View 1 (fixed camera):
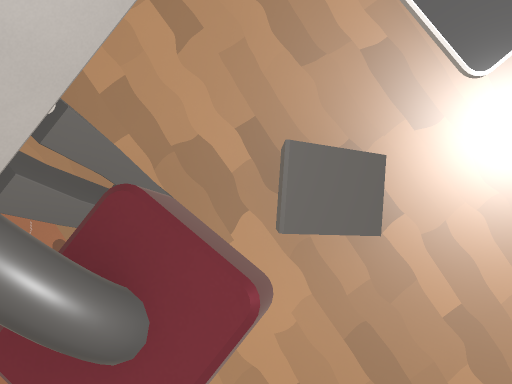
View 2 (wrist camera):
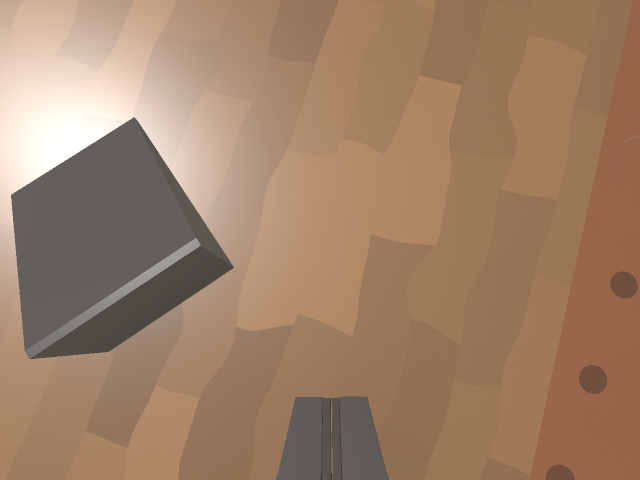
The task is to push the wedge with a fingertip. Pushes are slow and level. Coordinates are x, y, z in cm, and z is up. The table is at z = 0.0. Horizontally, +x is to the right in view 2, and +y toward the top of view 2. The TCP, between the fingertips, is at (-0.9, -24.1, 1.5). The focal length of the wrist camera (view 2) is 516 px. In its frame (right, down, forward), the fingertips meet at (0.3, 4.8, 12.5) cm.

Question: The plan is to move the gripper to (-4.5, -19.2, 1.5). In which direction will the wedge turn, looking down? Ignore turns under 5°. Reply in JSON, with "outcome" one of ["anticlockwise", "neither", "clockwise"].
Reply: {"outcome": "anticlockwise"}

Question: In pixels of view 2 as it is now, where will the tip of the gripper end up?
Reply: (195, 239)

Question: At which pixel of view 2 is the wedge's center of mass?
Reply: (118, 246)

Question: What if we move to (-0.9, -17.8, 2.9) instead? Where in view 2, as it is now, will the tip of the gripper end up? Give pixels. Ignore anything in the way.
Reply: (330, 172)
